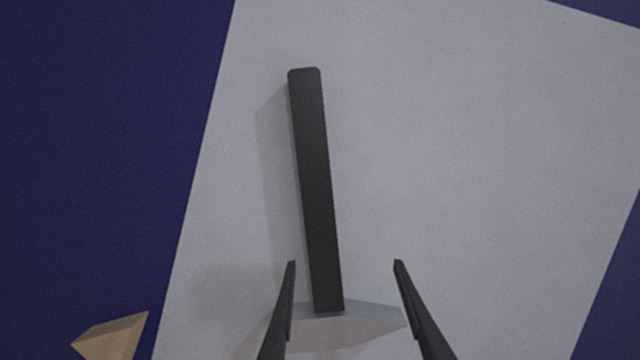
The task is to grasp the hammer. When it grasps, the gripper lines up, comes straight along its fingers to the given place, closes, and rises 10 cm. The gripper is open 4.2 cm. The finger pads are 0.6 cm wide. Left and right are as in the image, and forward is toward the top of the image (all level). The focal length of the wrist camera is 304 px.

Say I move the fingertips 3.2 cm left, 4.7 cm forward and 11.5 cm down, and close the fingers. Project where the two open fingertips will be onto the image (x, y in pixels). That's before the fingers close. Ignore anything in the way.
(266, 150) and (319, 149)

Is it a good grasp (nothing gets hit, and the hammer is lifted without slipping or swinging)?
No.

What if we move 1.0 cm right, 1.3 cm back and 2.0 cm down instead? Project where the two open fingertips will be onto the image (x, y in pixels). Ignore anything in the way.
(319, 273) and (402, 272)

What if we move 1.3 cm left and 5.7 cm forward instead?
(262, 131) and (364, 130)

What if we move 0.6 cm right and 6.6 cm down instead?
(312, 224) and (377, 223)

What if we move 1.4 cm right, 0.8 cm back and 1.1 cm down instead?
(327, 271) and (416, 270)
